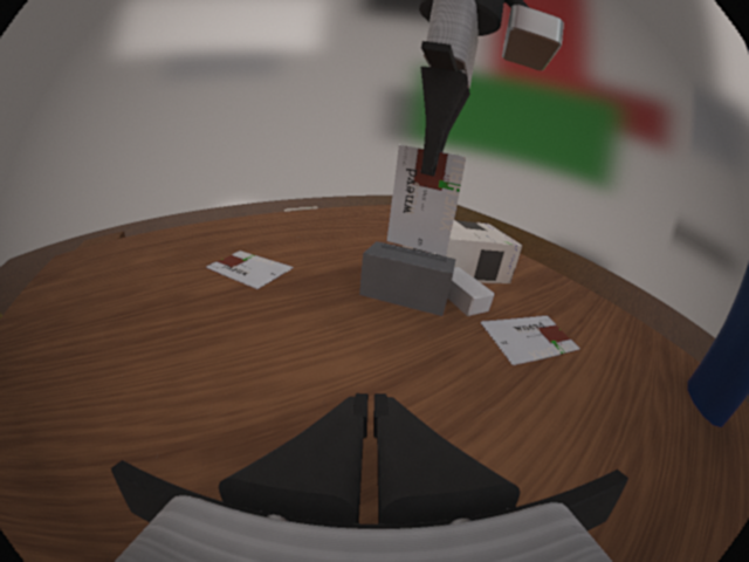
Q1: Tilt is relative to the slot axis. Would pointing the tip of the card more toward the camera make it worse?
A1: No
